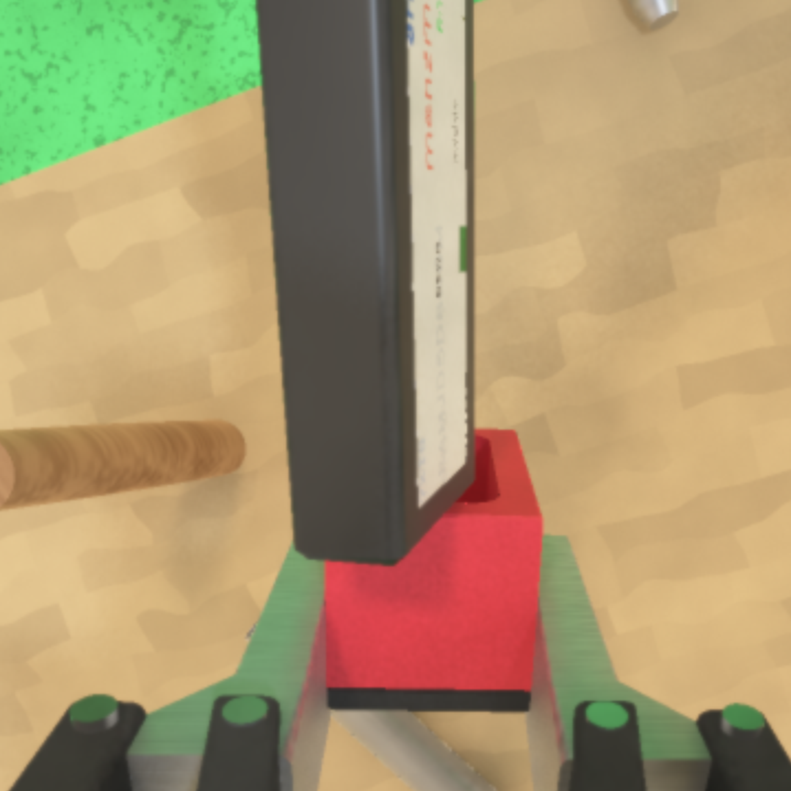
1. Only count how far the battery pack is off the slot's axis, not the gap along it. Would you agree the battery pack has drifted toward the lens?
Yes
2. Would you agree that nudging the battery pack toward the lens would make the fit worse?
Yes
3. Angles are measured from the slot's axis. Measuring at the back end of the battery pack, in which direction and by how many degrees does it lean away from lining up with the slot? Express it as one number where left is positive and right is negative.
+3°
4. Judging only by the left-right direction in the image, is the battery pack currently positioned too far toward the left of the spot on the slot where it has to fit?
Yes
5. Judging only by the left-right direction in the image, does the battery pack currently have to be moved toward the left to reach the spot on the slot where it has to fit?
No
